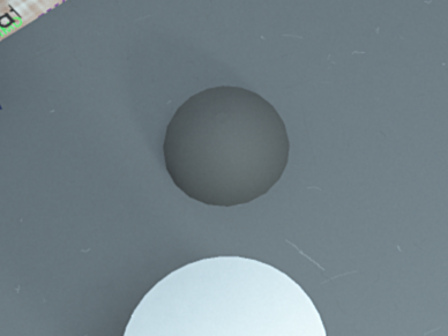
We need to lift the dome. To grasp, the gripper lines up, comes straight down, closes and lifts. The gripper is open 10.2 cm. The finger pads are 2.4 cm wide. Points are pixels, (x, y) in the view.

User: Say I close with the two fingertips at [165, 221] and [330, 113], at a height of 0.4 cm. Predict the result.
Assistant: It's held firmly, and lifts cleanly.
